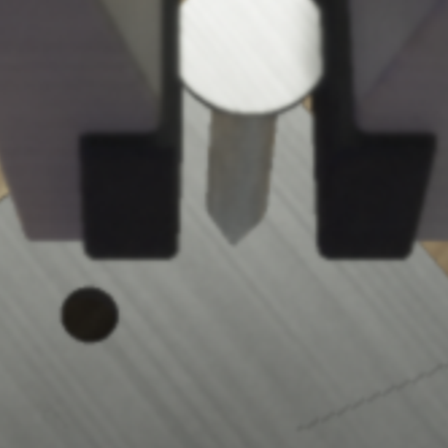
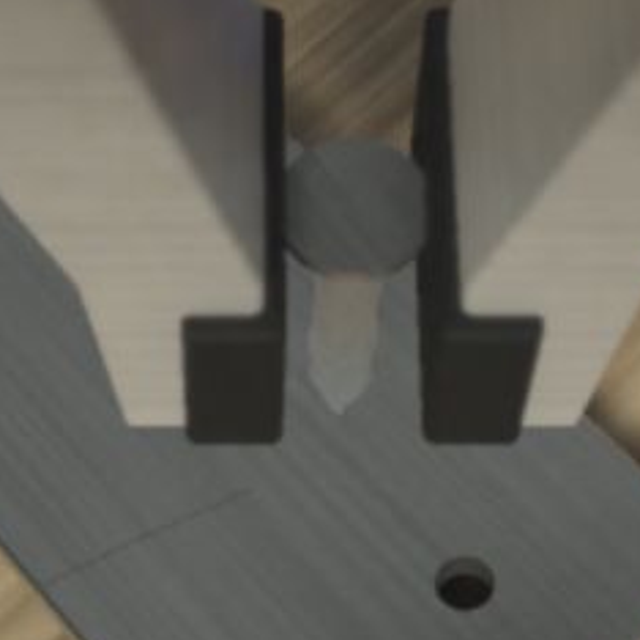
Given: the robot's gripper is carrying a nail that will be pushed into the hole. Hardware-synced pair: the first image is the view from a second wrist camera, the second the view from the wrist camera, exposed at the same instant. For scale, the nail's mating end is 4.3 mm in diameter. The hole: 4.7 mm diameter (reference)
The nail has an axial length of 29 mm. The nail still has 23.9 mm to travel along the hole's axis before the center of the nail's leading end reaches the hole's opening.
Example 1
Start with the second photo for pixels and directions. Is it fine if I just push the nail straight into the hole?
No. Swing the nail's upper end 5 degrees to the left and 6 degrees further from the camera, pivoting on its lower end. Shift the nail 8.6 mm to the right and 1.9 mm nearer to the camera. Then slide it straight in.
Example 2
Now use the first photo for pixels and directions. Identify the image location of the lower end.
(233, 242)
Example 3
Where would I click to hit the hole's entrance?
(89, 314)
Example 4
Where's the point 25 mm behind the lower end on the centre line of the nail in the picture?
(247, 72)
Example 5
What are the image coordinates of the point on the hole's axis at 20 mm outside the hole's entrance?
(107, 232)
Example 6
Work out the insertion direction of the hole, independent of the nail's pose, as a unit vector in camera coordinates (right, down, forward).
[-0.08, 0.39, 0.92]
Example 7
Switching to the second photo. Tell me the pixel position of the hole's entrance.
(464, 583)
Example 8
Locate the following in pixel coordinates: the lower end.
(337, 409)
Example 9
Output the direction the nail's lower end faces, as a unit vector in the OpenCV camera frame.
[0.00, 0.48, 0.87]
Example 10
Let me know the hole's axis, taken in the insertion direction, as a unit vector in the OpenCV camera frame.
[0.08, 0.57, 0.82]
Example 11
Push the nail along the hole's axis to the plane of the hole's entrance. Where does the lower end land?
(352, 566)
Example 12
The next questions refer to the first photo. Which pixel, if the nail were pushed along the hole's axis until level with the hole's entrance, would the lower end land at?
(197, 339)
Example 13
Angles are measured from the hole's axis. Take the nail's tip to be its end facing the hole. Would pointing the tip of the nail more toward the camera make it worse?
Yes
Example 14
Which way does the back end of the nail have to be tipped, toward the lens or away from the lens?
Toward the lens
